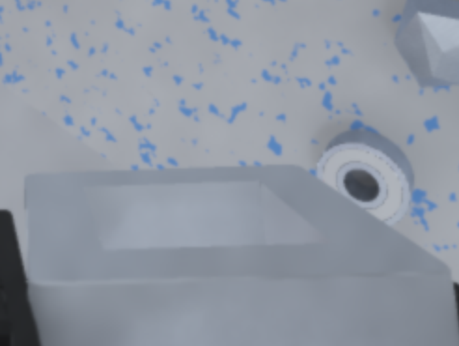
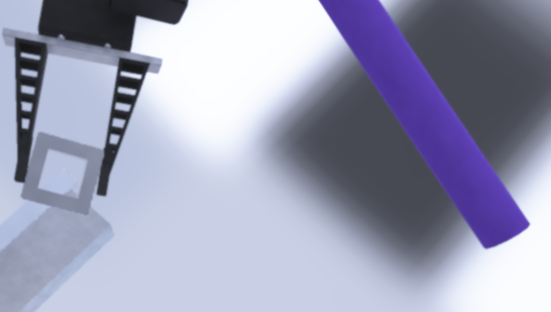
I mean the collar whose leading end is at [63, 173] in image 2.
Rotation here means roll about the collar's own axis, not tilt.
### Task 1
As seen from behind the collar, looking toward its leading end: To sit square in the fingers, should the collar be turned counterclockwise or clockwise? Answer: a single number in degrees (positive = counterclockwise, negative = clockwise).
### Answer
-6
